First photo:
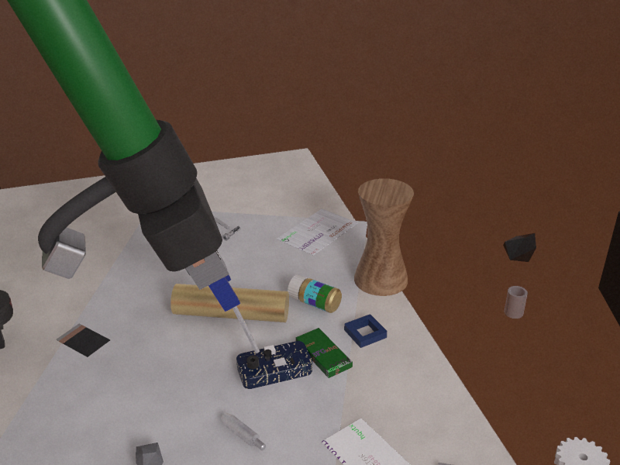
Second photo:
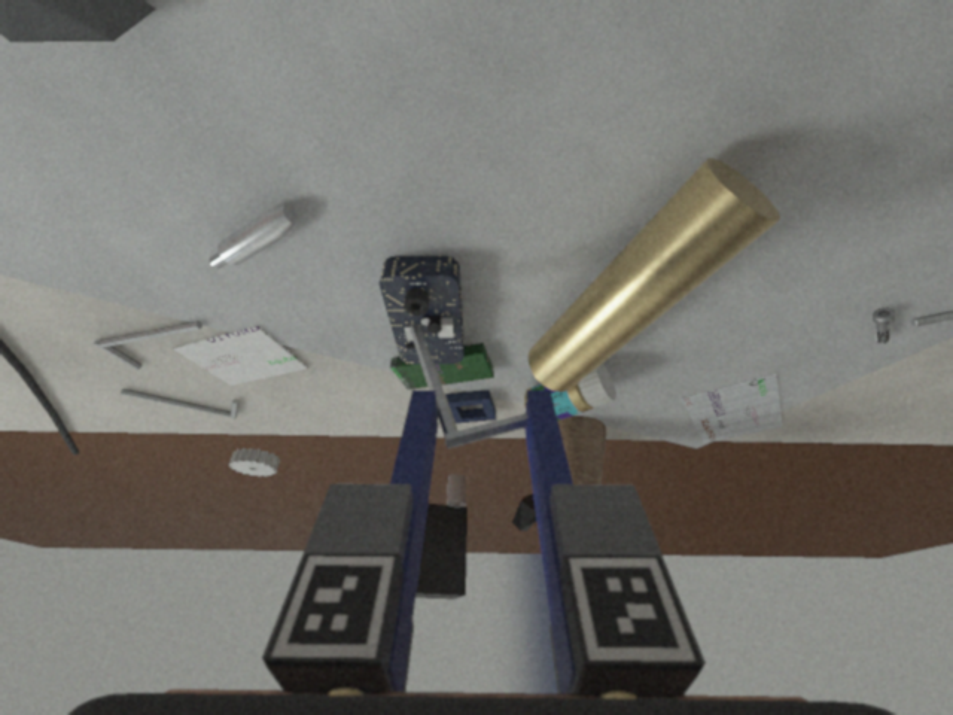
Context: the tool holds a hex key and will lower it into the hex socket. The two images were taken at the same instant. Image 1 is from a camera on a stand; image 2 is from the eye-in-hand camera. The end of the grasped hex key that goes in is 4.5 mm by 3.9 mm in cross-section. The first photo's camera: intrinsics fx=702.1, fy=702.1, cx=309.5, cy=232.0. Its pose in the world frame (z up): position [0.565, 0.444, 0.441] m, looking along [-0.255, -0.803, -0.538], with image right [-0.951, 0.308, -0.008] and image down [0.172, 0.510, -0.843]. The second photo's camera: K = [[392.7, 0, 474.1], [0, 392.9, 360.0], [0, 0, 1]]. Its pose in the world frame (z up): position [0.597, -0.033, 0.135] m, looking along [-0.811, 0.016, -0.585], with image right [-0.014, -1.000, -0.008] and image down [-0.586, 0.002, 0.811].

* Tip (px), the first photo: (257, 351)
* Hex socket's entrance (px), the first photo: (252, 359)
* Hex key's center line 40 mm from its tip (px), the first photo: (238, 313)
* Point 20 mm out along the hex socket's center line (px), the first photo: (251, 342)
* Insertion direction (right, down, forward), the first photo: [0.01, 0.84, 0.54]
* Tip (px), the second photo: (415, 328)
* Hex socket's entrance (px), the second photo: (416, 307)
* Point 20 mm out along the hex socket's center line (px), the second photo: (411, 344)
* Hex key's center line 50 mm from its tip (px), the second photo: (441, 403)
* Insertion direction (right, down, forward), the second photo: [0.01, -0.81, 0.59]
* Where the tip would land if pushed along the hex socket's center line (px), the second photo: (416, 314)
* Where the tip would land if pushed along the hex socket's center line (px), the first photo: (258, 358)
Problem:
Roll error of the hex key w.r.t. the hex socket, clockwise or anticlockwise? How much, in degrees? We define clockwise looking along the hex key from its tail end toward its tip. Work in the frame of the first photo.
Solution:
Hard to tell from this view: probably between 30° clockwise and 16° anticlockwise. I'd look again from closer, or from another side.
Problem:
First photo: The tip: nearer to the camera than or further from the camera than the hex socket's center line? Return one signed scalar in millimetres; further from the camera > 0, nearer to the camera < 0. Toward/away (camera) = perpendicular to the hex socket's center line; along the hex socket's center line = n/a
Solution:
0.7
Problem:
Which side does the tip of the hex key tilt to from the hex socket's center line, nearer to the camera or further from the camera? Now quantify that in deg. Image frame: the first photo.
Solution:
Nearer, 14°
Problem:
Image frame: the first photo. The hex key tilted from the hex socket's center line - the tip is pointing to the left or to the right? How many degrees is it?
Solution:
Right, 21°
